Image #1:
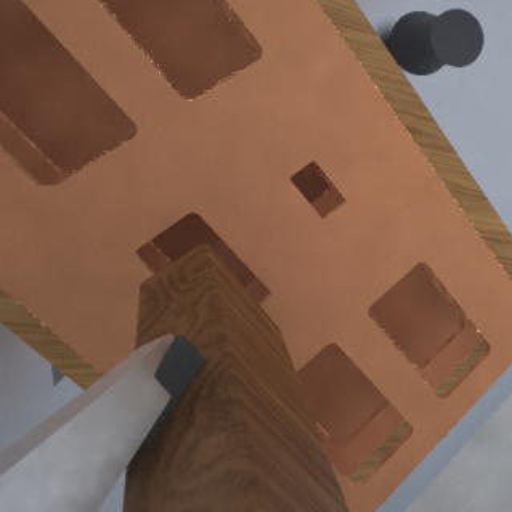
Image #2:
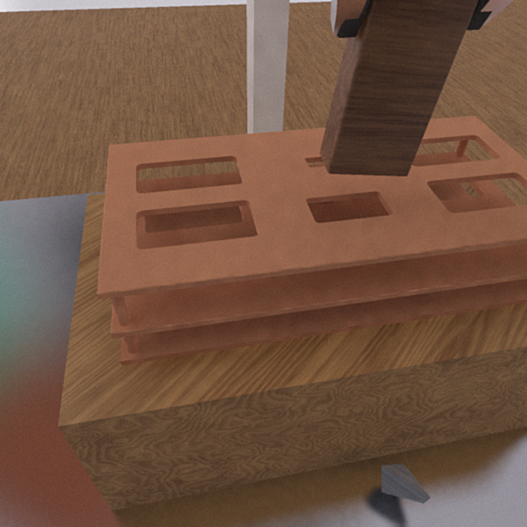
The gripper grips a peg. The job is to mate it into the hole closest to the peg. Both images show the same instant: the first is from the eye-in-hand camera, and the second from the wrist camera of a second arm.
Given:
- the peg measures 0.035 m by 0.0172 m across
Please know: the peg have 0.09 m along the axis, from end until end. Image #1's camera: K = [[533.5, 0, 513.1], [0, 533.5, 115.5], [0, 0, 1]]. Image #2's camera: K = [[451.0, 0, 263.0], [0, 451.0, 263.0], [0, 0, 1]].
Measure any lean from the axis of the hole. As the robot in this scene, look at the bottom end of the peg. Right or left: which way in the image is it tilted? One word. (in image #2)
left
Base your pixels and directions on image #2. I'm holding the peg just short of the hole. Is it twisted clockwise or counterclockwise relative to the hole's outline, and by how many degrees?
Clockwise, 4 degrees.
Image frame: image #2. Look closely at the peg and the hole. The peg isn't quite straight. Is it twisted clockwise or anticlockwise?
clockwise
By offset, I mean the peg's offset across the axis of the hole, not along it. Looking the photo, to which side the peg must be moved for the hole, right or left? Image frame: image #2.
Left
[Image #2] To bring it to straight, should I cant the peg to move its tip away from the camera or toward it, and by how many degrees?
Tip away from the camera, 2°
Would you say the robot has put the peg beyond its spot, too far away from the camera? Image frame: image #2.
Yes
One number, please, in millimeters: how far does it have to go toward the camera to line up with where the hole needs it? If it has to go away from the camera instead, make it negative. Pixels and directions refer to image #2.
+1 mm
